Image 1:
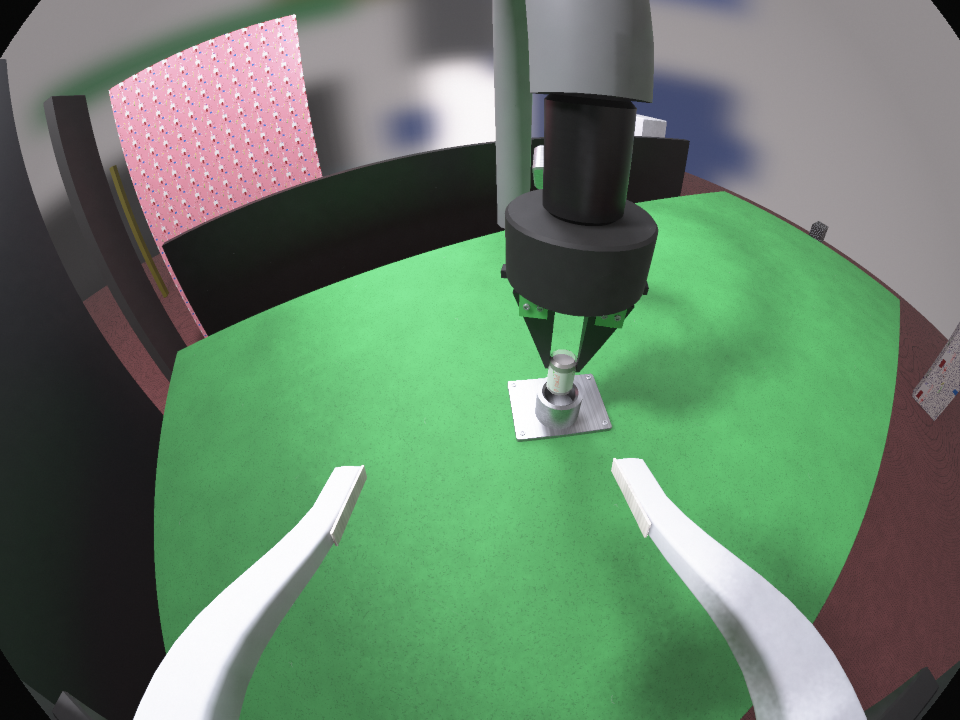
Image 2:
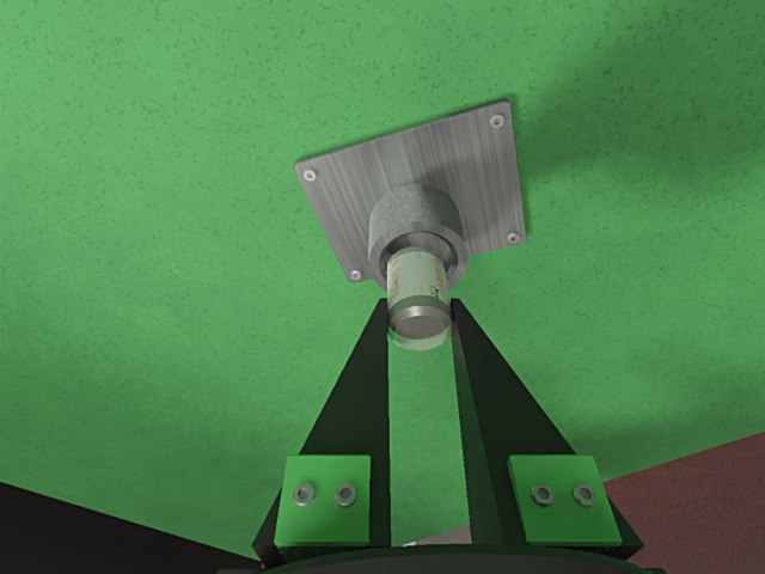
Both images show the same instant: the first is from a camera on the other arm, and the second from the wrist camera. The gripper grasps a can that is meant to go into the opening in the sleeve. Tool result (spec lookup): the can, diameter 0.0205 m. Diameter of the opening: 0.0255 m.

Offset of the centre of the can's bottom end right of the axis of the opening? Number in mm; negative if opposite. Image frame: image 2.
-1
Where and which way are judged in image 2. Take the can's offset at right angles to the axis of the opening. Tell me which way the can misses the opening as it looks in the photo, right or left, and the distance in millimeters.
Left, 1 millimeter
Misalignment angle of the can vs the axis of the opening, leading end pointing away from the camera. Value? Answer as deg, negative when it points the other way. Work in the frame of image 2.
0
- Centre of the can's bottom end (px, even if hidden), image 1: (559, 387)
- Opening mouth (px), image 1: (560, 391)
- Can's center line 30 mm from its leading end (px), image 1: (563, 360)
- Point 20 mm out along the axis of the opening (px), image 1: (563, 374)
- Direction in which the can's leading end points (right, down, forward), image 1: [0.04, 0.73, 0.69]
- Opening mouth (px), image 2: (418, 263)
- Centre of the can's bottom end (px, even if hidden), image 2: (415, 265)
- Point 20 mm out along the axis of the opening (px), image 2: (421, 300)
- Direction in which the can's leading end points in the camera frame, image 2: [0.00, -0.67, 0.74]
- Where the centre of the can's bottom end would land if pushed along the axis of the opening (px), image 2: (414, 260)
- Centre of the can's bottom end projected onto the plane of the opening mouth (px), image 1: (558, 389)
